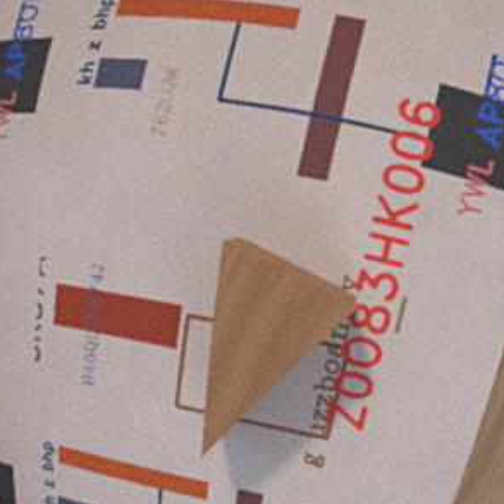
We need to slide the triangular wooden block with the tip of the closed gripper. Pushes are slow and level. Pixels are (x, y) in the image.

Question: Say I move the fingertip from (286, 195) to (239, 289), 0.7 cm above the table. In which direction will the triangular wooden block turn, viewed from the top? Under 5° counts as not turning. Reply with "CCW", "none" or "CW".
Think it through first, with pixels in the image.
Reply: In the image, it goes mostly down.
The center of mass is at (263, 330). Projected to the push's height, it's at (266, 325).
The push's line passes left of the center of mass.
Pushing down, left of the center of mass, turns it counterclockwise.
Answer: CCW
